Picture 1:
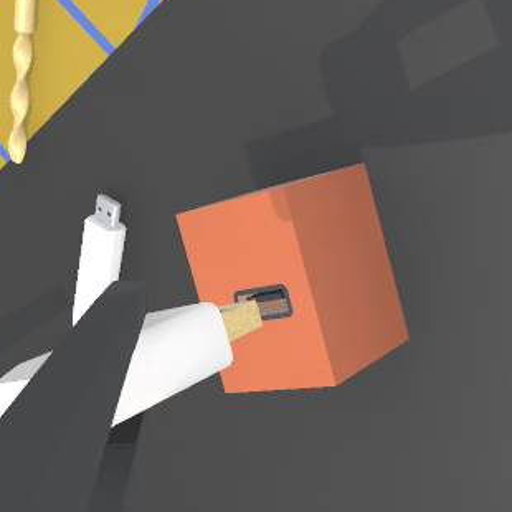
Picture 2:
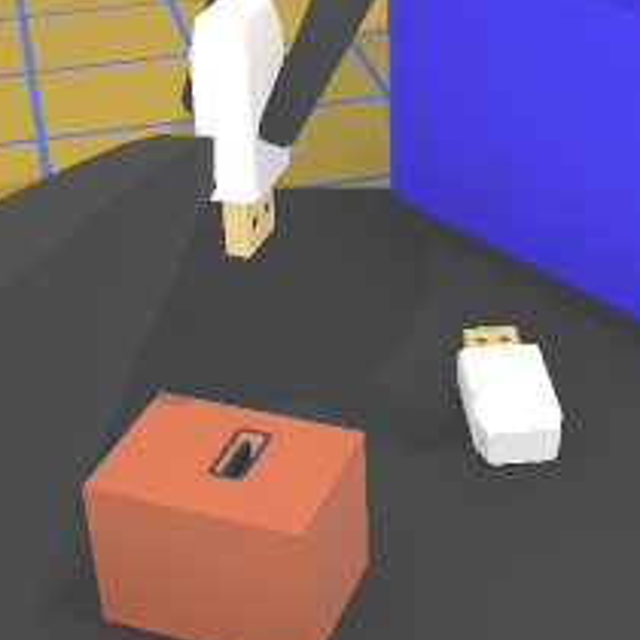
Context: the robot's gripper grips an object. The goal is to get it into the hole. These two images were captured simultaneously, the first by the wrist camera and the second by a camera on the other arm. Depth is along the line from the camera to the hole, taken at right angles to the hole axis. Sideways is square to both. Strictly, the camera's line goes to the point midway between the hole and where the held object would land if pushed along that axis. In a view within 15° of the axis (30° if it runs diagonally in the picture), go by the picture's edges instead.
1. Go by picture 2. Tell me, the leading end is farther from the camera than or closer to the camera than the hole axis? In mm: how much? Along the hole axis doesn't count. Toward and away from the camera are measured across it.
Farther, 19.8 mm
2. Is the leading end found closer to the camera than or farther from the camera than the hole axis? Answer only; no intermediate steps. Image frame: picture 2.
Farther
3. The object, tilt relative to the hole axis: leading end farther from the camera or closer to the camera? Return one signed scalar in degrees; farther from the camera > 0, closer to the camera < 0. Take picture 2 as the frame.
0.0
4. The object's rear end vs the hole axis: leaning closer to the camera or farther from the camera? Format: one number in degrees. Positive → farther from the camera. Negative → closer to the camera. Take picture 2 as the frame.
0.0
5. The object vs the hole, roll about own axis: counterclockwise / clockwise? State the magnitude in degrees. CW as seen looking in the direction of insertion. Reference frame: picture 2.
Counterclockwise, 1.4°
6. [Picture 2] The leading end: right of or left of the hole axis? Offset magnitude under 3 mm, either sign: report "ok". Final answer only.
Right
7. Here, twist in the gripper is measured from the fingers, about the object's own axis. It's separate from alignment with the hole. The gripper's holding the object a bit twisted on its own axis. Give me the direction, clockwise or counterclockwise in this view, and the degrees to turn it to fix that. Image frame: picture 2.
Clockwise, 23.3°
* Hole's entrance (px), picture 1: x=262, y=303
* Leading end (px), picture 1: x=232, y=317
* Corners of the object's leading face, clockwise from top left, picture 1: x=203, y=309, x=256, y=299, x=264, y=325, x=210, y=334
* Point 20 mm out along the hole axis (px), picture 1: x=200, y=332
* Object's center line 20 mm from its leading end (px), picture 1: x=150, y=355
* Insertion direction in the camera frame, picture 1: [0.61, -0.25, 0.75]
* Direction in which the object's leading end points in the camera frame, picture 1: [0.61, -0.25, 0.75]
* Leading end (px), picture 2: x=251, y=240
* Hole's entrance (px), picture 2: x=240, y=453
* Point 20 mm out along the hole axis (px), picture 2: x=232, y=360
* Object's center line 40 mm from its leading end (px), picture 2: x=235, y=26
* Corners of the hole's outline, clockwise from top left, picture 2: x=242, y=431, x=266, y=436, x=238, y=476, x=213, y=471
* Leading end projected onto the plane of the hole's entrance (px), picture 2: x=262, y=388
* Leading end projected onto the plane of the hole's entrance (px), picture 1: x=335, y=270
